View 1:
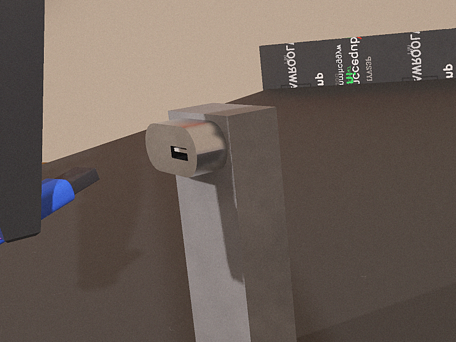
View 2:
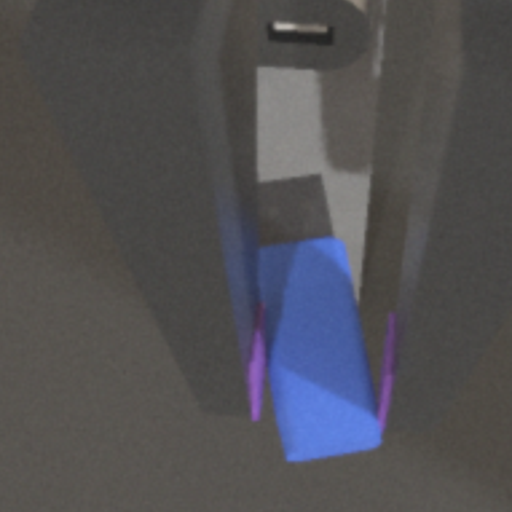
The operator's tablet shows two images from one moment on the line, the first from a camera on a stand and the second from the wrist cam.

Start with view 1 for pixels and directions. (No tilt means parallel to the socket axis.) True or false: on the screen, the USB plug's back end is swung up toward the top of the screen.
False
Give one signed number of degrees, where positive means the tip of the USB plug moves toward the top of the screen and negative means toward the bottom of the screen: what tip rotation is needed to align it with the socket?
-16
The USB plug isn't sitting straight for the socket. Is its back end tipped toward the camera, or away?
Toward
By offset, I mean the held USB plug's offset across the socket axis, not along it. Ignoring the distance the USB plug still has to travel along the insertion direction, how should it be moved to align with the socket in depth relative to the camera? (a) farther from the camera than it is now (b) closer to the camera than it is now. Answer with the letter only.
a
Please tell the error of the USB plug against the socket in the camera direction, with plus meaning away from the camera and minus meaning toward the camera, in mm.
-1 mm
